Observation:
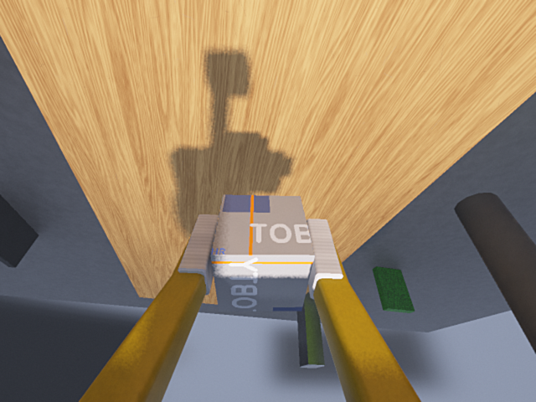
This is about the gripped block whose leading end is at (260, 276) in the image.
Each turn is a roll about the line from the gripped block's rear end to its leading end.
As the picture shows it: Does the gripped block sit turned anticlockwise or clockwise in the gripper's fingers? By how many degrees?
3° anticlockwise
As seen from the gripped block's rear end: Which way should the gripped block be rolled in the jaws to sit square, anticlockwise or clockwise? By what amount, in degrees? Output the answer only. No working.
3° clockwise
